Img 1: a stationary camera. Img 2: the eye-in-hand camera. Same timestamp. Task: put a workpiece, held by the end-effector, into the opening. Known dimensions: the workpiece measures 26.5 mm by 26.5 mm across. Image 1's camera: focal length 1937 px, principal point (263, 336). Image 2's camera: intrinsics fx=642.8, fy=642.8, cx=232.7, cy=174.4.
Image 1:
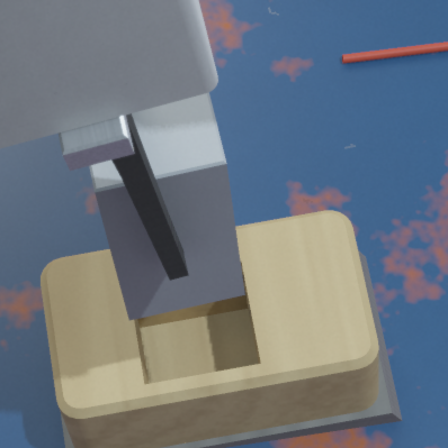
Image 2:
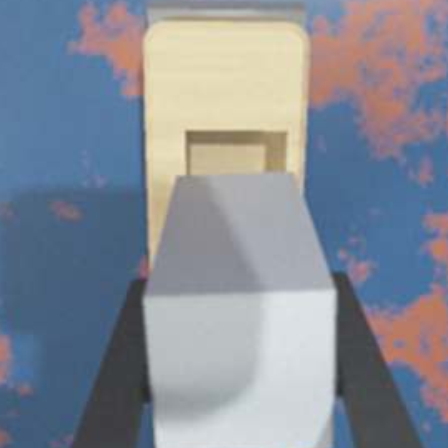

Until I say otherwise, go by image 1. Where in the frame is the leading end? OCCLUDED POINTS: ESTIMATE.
(175, 257)

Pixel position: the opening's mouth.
(193, 322)

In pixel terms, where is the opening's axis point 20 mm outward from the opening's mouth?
(186, 284)

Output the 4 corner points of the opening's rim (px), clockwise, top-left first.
(127, 281), (241, 261), (260, 363), (144, 384)

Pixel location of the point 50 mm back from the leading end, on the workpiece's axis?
(152, 143)

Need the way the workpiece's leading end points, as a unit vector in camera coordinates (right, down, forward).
[0.05, 0.43, 0.90]

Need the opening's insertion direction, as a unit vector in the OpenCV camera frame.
[0.05, 0.43, 0.90]

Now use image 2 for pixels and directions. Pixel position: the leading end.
(237, 227)

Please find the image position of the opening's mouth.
(235, 179)

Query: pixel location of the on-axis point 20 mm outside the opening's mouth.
(236, 202)

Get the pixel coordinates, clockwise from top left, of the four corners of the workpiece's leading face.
(178, 176), (291, 172), (292, 275), (185, 279)

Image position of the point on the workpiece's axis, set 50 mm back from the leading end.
(241, 345)

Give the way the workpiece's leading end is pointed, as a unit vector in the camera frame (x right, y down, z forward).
[-0.01, -0.29, 0.96]

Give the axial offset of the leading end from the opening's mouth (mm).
33.9 mm

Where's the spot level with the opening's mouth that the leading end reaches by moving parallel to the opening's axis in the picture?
(235, 182)

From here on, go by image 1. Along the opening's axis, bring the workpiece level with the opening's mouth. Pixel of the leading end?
(189, 322)

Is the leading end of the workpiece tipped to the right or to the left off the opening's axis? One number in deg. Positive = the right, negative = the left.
0.0

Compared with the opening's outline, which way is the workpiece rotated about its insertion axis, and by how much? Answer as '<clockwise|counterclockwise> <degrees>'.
counterclockwise 2.7

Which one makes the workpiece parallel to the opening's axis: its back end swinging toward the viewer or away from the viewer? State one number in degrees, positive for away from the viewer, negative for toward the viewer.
0.0
